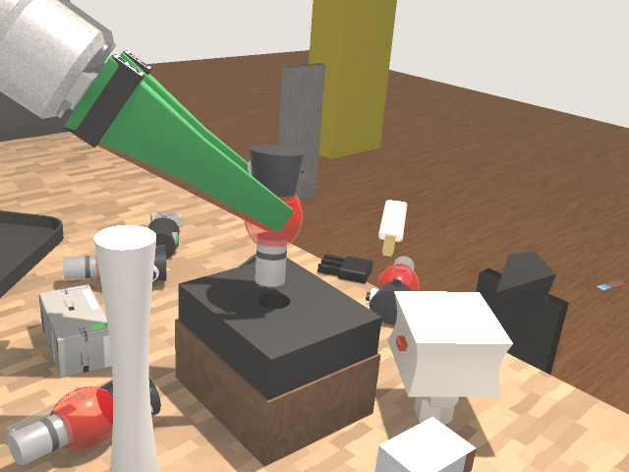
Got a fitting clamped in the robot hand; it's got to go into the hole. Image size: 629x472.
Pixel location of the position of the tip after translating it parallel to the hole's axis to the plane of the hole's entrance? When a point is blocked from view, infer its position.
(268, 302)
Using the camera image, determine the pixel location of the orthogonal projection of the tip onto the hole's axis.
(275, 279)
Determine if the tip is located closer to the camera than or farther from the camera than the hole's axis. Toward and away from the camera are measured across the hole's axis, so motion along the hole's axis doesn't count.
closer
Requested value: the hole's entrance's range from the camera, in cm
41.5 cm
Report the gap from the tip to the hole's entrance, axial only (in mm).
14.0 mm
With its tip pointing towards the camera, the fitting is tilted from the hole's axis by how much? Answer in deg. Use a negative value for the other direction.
8
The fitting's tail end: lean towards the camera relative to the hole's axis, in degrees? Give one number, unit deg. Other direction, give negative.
-8
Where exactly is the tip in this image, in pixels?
(269, 281)
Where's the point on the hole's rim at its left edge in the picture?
(257, 299)
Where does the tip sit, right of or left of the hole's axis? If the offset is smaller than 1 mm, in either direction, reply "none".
left
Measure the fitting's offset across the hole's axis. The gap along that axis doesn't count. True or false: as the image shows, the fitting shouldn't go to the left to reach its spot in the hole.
True
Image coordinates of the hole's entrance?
(274, 300)
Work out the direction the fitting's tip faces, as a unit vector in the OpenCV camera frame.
[-0.07, 0.96, 0.28]
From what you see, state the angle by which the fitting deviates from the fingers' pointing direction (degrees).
57°
